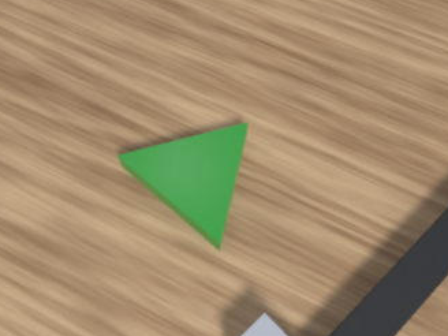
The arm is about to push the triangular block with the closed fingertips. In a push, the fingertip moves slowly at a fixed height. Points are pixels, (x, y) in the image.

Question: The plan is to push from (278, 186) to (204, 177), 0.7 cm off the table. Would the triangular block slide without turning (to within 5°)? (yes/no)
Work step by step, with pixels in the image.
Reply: In the image, it goes mostly left.
The center of mass is at (195, 176).
The push's line passes through the center of mass.
Pushing left, through the center of mass, slides it with almost no turn.
Answer: yes
